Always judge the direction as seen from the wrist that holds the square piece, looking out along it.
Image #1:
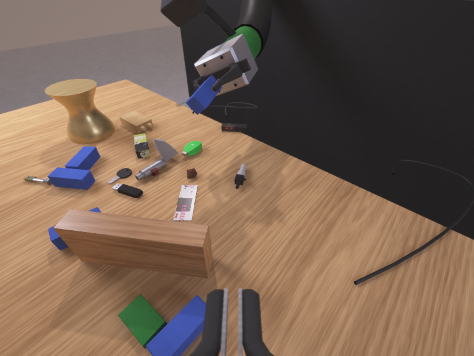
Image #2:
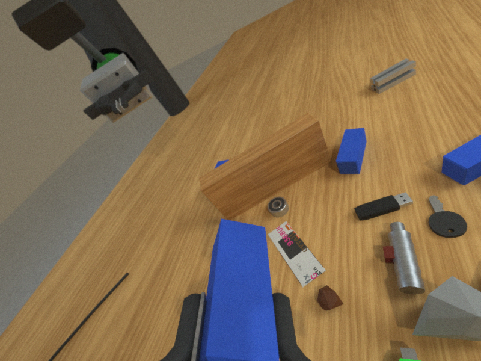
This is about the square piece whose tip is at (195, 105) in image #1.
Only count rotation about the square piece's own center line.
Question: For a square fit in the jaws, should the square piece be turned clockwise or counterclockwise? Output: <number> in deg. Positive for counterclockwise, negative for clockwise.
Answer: 15

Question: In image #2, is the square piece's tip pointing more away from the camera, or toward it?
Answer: away

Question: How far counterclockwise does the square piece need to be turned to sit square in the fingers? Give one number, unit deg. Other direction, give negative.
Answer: 15
